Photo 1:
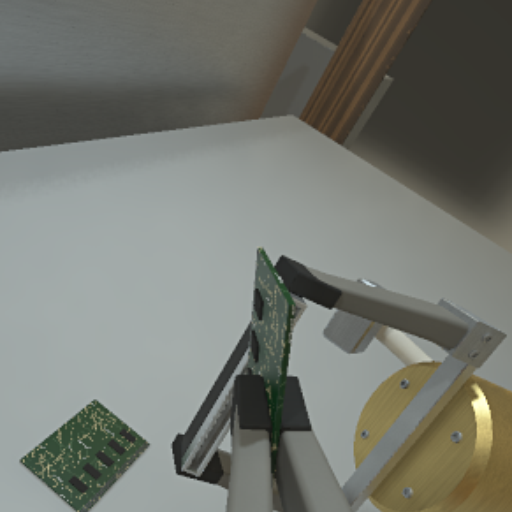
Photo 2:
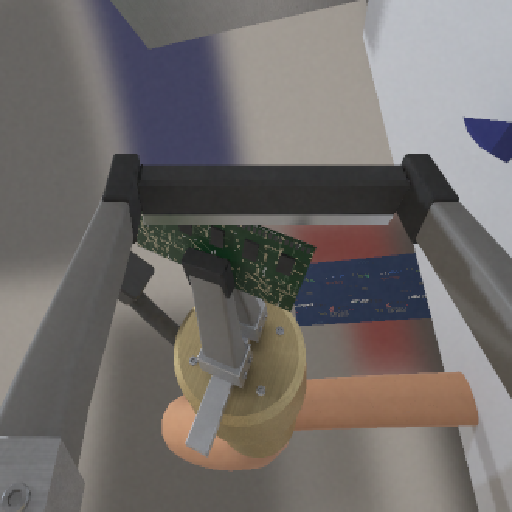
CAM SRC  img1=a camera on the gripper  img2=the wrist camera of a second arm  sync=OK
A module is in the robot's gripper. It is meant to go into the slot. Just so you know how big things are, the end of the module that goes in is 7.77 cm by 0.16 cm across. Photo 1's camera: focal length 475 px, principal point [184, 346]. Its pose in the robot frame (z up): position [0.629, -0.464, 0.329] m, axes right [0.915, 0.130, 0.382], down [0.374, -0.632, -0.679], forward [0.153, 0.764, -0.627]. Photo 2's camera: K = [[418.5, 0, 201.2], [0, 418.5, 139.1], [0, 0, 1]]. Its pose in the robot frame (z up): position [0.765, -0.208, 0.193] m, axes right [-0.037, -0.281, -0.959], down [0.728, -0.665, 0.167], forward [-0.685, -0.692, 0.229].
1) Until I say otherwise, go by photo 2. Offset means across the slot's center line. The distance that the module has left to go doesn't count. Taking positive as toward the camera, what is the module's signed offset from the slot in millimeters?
-3.0 mm
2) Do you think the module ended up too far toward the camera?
No
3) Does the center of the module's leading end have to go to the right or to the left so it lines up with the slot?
right
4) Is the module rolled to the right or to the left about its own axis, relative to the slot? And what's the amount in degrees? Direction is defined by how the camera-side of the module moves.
left, 25°
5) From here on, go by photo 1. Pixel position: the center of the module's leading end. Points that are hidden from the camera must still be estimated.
[250, 355]
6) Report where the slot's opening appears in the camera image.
[239, 395]
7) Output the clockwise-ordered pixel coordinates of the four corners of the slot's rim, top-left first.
[289, 303], [298, 308], [196, 471], [188, 468]
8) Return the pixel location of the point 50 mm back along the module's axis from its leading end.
[271, 438]
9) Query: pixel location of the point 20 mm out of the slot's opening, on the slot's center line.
[244, 424]
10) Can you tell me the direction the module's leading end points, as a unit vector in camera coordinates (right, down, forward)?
[0.02, -0.42, 0.91]
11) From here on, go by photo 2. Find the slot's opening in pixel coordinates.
[264, 215]
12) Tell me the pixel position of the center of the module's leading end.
[212, 208]
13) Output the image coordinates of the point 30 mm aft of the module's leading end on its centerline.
[211, 248]
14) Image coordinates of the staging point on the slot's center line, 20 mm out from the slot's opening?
[259, 243]
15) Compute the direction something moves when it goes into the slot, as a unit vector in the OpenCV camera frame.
[0.00, -0.69, -0.73]
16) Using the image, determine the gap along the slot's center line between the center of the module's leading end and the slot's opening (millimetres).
4.5 mm
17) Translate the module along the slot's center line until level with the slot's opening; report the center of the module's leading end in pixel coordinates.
[212, 201]
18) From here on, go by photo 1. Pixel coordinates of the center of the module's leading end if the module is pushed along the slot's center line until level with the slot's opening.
[249, 350]
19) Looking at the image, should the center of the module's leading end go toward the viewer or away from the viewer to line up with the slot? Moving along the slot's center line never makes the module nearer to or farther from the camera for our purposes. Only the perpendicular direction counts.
away
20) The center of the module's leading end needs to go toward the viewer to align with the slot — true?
no
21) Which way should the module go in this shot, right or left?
It should go left.
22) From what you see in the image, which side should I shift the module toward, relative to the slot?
The left
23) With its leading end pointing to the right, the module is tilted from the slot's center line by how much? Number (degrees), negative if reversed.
0
